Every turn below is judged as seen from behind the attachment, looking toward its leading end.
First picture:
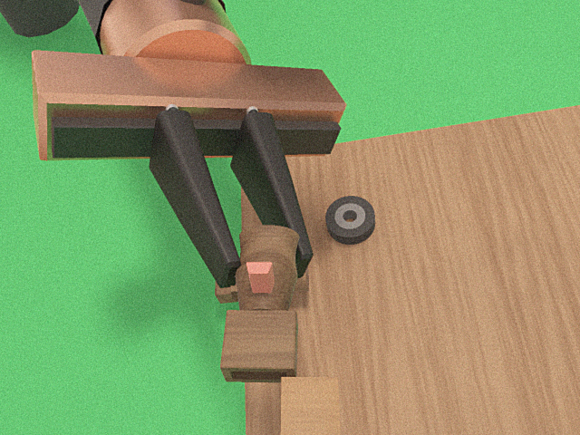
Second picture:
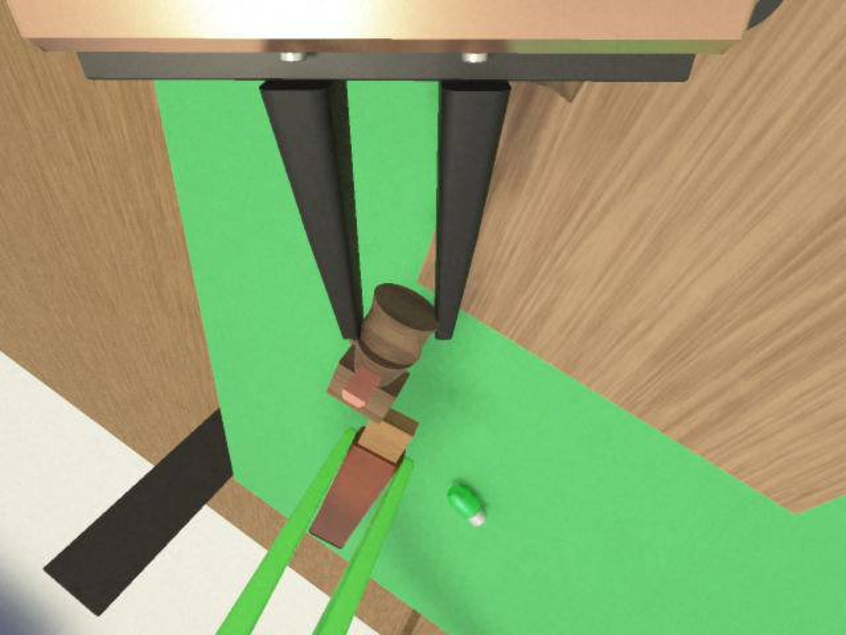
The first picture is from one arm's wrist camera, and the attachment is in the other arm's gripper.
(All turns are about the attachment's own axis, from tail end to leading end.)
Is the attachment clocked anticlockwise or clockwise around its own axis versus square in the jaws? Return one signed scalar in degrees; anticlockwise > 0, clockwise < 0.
-23
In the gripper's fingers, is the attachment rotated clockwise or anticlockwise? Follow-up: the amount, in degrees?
23° clockwise
